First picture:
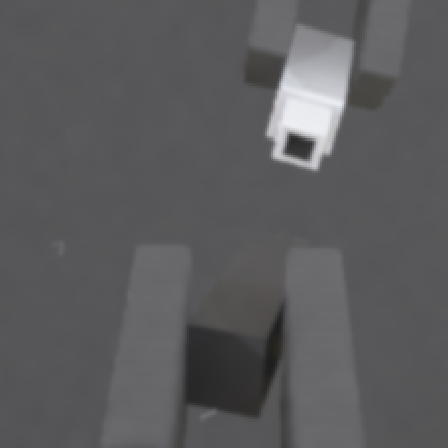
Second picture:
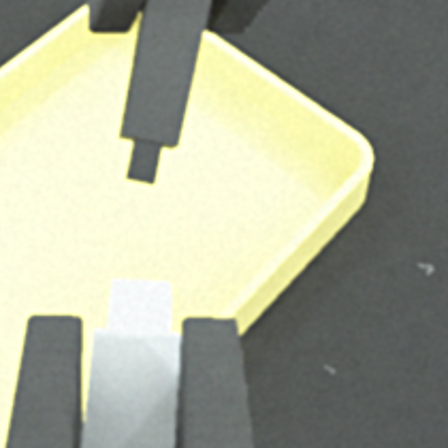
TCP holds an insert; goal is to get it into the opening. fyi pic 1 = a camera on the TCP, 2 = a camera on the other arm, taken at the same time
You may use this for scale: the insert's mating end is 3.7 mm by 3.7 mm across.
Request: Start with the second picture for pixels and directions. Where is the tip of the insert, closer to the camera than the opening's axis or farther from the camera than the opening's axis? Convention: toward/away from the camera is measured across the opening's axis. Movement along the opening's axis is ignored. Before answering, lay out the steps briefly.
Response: The second picture: leading end at x=139, y=182, opening at x=142, y=289
The first picture: leading end at x=287, y=248, opening at x=299, y=147
Let g be the gap along the axis, d the offset away from the second picture's camera, and s the offset to the right in the second picture
s ≈ -1.4 mm
In the second picture it looks 12.9 mm out along the axis: 0.95 g - 0.32 d = 12.9
In the first picture it looks 13.1 mm out along the axis: 0.62 g + 0.79 d = 13.1
Solving: g = 15.2 mm, d = 4.7 mm
=> farther
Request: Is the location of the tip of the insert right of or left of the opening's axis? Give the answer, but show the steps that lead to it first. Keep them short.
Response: Leading end at x=139, y=182, opening at x=142, y=289
Gap along the axis ≈ 15.2 mm
Pushed straight in, it lands at x=130, y=301
Its miss has a component of 11.4 px left
Scale that way ≈ 8.41 px/mm
Offset = 11.4 / 8.41 = 1.4 mm
=> left
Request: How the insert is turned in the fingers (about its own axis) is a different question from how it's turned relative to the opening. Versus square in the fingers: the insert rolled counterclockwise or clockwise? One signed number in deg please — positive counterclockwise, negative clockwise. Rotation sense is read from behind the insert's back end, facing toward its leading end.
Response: -4
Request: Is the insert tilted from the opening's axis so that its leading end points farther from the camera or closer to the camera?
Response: farther
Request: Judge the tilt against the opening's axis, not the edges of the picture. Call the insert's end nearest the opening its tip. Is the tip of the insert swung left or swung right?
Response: It's swung left.
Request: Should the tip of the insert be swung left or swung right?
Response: It should be swung right.
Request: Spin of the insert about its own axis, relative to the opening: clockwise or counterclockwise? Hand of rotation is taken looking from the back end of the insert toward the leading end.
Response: counterclockwise
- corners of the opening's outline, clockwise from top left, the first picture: x=288, y=132, x=316, y=140, x=309, y=162, x=282, y=154
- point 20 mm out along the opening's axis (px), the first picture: x=277, y=244
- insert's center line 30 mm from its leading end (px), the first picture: x=232, y=352
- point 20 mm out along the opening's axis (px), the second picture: x=154, y=132
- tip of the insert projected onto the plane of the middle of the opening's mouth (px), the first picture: x=302, y=175
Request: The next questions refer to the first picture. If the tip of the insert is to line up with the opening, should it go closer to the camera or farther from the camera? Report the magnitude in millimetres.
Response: closer, 4.7 mm
